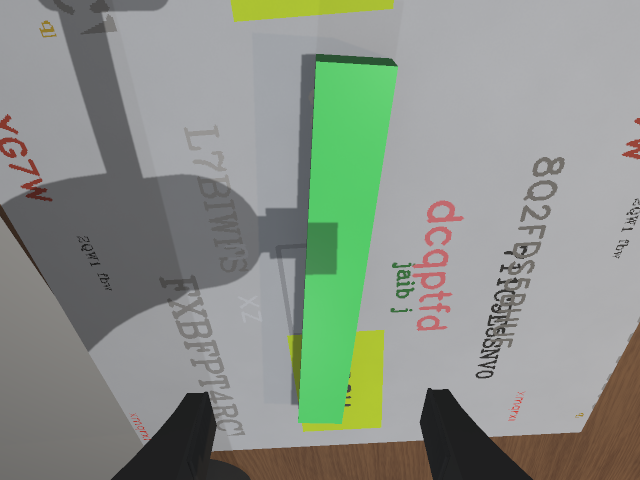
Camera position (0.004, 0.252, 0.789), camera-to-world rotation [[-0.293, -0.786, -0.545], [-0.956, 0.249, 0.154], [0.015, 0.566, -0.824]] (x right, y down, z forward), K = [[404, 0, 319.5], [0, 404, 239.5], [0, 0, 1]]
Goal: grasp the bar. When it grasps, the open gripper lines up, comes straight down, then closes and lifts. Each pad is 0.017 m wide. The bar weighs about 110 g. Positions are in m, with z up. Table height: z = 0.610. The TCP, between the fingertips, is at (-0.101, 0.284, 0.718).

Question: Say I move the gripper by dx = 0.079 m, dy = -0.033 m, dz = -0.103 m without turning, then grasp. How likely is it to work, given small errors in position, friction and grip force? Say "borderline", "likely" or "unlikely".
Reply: borderline
